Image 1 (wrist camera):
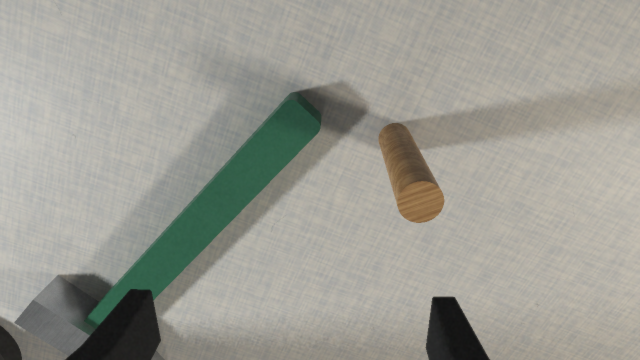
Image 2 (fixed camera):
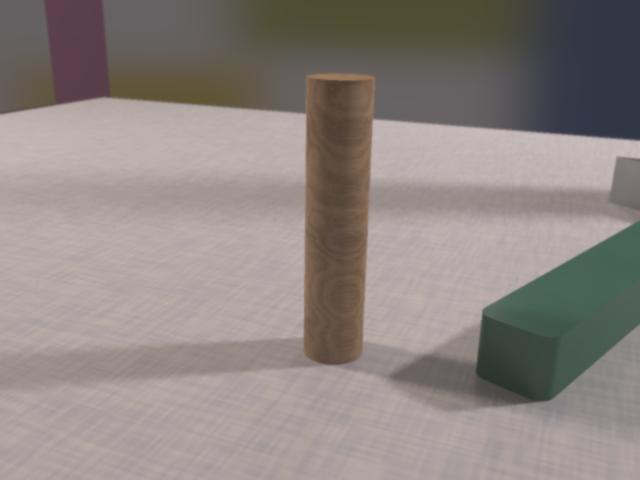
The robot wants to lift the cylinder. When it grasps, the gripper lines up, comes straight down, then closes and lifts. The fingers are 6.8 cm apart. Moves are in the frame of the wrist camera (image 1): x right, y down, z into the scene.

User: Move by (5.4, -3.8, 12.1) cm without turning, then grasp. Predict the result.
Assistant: It's held firmly, and lifts cleanly.

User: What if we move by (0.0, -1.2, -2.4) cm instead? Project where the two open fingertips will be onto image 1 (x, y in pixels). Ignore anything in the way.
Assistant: (109, 293) and (460, 302)

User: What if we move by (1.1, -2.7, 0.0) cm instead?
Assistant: (201, 210) and (474, 214)

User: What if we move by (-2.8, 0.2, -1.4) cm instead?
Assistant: (6, 345) and (315, 353)

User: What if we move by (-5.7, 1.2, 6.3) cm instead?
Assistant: (74, 296) and (243, 300)

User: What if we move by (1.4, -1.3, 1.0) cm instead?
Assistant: (222, 257) and (472, 262)

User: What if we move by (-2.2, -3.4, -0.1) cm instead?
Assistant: (69, 182) and (341, 186)

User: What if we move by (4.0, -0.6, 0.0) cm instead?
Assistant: (316, 293) and (592, 300)
